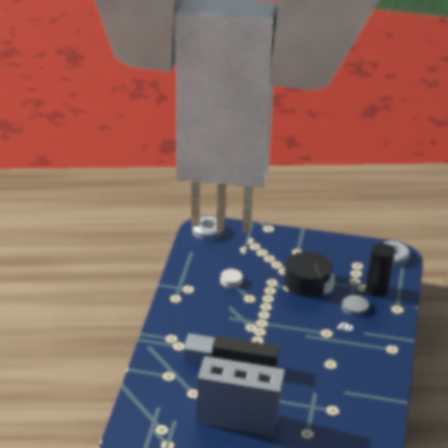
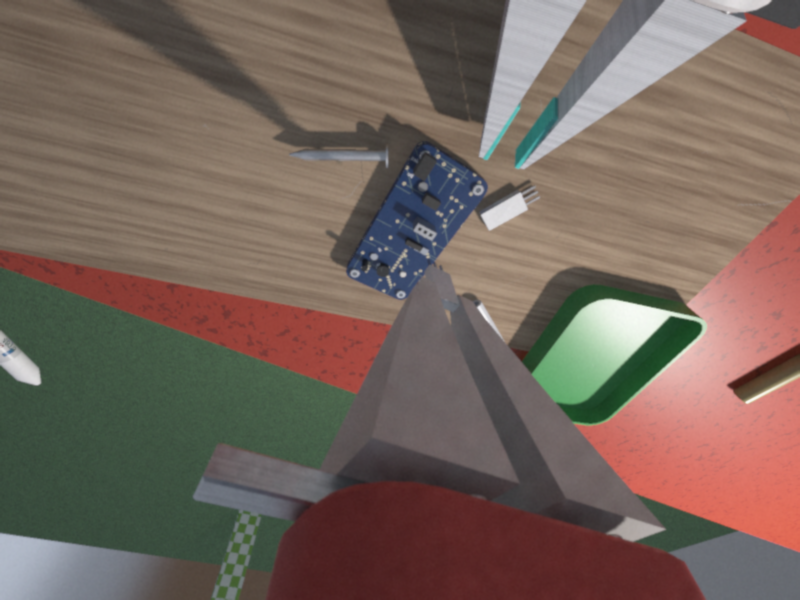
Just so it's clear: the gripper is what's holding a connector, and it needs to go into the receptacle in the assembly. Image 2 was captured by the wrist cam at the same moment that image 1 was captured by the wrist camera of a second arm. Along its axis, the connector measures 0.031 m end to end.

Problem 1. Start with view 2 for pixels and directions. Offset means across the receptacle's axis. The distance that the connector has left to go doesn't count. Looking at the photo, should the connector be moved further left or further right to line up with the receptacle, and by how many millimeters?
Further left, 1.6 mm

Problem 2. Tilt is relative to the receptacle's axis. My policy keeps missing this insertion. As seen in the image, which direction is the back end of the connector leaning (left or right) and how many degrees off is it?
Right, 2 degrees

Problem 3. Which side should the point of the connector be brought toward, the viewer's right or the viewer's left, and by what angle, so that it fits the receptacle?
The viewer's right, 2°

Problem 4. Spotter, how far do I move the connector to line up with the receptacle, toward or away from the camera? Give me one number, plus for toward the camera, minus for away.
+5.8 mm

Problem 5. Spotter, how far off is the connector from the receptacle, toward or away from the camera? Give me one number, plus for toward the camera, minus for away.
-5.8 mm

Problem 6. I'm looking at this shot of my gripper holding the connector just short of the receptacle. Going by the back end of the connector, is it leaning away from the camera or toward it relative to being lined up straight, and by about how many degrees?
Away from the camera, 2°

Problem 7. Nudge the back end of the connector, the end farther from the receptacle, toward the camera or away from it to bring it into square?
Toward the camera

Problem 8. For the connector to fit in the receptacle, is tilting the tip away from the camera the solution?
Yes
